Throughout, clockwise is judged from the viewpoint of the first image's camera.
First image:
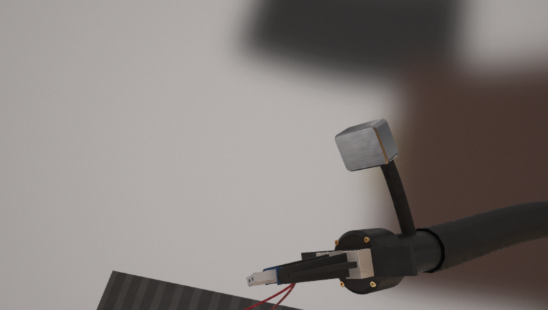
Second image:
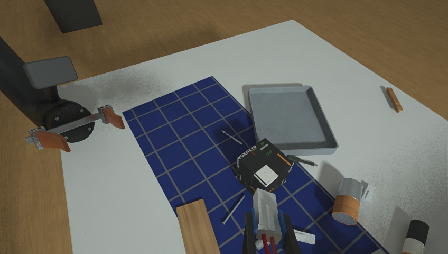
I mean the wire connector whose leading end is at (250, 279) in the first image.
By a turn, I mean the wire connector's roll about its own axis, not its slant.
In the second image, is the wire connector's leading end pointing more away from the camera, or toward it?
away
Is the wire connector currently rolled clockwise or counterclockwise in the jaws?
counterclockwise
